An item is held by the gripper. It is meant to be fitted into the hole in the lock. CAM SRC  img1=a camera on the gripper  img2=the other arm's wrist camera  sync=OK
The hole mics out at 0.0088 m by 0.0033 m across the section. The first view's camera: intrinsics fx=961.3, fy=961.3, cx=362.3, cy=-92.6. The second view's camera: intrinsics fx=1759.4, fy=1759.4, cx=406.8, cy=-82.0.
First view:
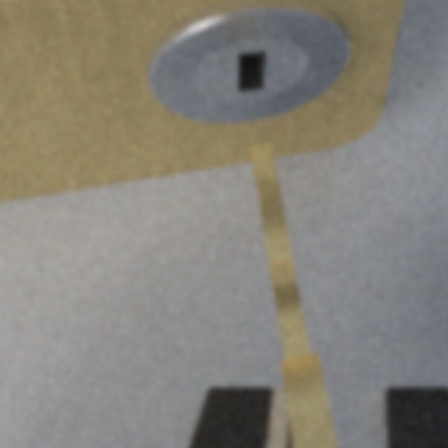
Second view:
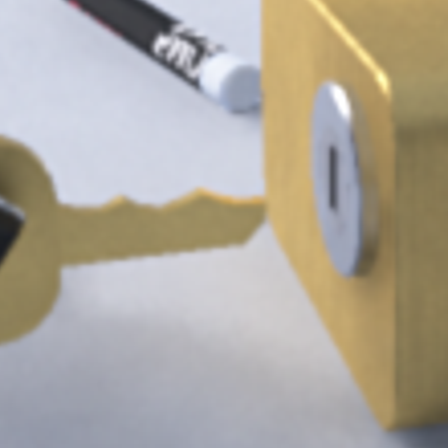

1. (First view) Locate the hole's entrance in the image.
[251, 71]

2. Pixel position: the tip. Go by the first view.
[261, 149]

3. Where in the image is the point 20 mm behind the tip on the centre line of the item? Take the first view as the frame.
[290, 317]

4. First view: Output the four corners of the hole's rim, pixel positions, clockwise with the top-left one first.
[237, 53], [265, 49], [264, 88], [238, 92]

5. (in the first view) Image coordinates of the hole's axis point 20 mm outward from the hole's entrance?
[277, 225]

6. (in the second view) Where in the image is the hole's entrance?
[333, 179]

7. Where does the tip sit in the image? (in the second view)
[264, 208]

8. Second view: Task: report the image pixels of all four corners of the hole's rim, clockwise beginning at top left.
[330, 141], [336, 151], [337, 216], [330, 206]

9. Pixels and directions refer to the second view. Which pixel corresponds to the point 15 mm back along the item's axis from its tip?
[145, 222]

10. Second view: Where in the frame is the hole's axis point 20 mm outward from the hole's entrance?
[177, 197]

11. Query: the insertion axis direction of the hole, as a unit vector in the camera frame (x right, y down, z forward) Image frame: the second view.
[0.96, -0.07, 0.28]

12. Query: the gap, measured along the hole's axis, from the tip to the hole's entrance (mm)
9.0

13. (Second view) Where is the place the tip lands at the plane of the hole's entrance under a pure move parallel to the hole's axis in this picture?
[333, 200]

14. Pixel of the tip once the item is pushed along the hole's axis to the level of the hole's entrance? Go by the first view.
[250, 84]

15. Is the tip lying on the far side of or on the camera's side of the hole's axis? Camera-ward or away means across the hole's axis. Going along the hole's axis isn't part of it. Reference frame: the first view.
far side

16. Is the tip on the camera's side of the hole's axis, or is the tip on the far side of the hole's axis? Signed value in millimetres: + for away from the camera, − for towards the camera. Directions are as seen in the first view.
2.9
